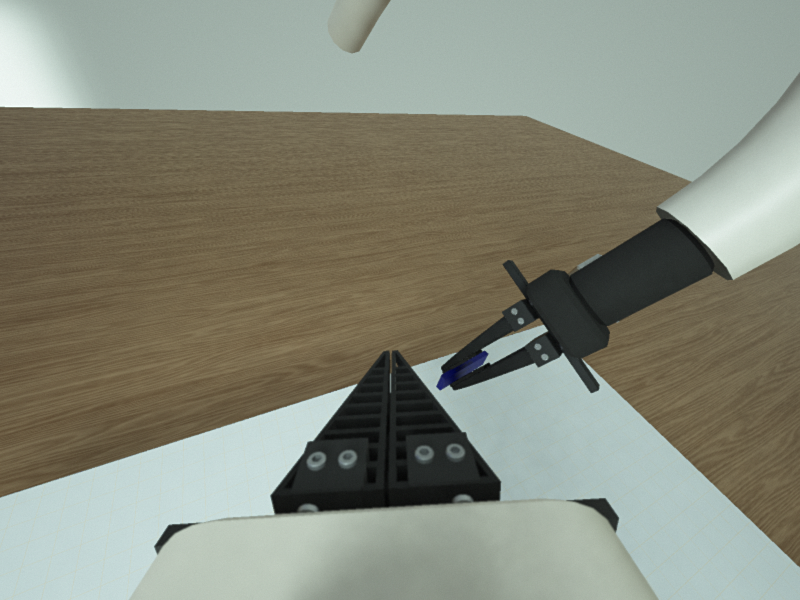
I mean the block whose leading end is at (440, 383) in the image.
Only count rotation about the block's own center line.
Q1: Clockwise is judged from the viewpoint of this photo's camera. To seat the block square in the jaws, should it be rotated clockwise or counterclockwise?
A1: clockwise
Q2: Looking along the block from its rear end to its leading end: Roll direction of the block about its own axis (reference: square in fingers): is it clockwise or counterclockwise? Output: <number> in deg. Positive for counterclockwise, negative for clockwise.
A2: -24
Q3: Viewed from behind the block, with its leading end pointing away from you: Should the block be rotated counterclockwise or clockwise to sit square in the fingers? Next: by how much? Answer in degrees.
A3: 24° counterclockwise
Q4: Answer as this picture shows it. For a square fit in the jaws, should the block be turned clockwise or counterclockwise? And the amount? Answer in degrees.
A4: 24° clockwise
